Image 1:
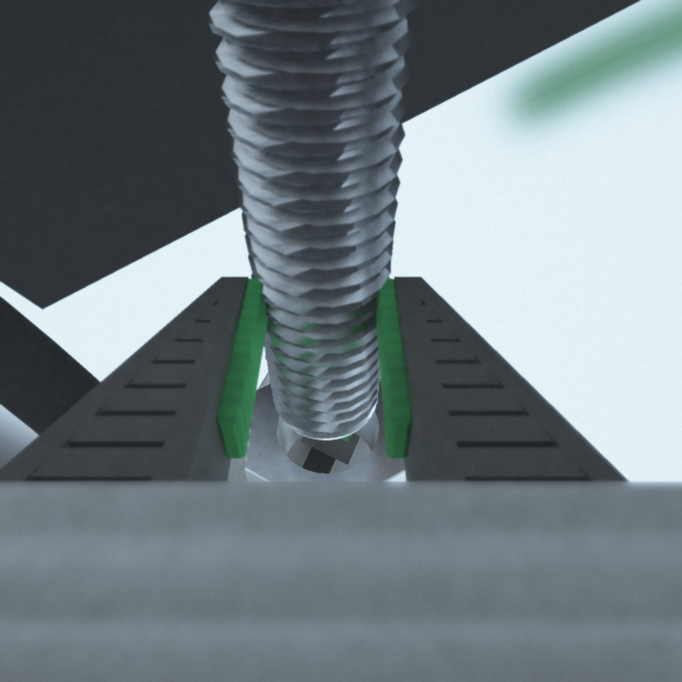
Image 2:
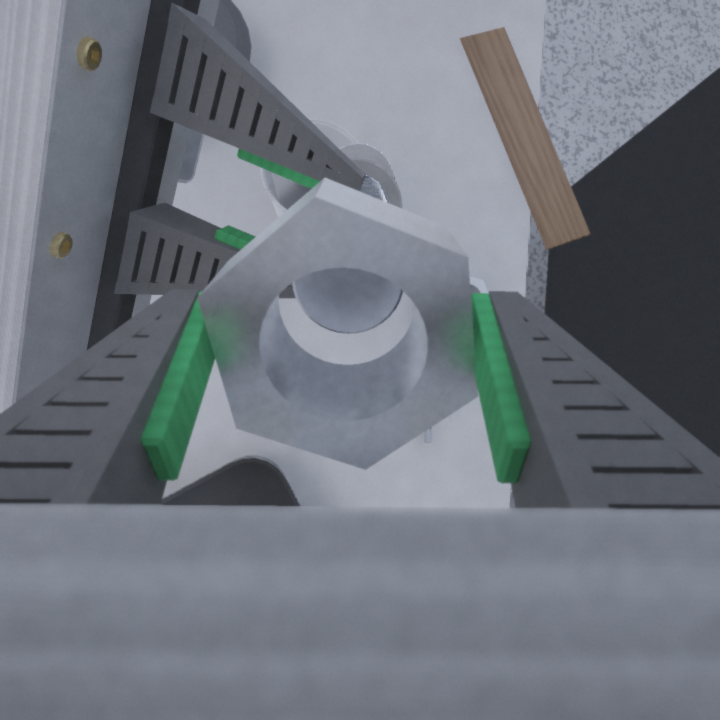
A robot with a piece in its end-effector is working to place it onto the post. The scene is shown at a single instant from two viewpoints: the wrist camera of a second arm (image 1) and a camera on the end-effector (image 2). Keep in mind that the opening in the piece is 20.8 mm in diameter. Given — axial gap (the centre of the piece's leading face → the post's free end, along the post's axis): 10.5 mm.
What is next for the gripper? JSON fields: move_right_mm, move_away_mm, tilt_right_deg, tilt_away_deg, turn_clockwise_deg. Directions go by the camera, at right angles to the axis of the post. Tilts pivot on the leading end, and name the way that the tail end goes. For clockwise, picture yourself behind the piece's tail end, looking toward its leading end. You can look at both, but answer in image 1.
{"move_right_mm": -0.1, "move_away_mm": -0.1, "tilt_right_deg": 0, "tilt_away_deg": 0, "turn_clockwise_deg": 0}
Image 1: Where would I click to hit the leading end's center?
(328, 426)
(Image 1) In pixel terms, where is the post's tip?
(326, 396)
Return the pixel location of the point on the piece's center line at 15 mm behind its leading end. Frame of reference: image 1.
(329, 461)
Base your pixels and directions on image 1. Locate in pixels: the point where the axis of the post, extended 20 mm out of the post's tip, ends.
(328, 449)
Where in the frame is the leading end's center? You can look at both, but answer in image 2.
(346, 303)
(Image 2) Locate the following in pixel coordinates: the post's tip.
(348, 282)
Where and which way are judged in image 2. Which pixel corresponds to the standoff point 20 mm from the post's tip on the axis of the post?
(343, 327)
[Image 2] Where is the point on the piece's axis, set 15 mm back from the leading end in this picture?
(344, 342)
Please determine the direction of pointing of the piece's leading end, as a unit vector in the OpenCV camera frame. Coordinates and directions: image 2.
[0.00, -0.43, 0.90]
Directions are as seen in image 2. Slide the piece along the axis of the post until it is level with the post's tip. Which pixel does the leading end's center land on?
(348, 282)
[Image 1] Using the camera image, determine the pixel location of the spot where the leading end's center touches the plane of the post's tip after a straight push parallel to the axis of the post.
(326, 396)
